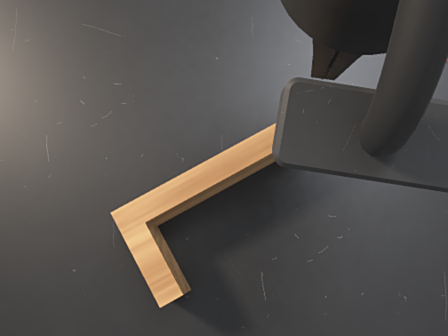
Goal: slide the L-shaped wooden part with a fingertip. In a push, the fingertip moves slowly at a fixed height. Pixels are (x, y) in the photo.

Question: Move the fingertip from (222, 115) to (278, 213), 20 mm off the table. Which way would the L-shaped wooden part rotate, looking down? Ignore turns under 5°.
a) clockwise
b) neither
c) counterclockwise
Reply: a
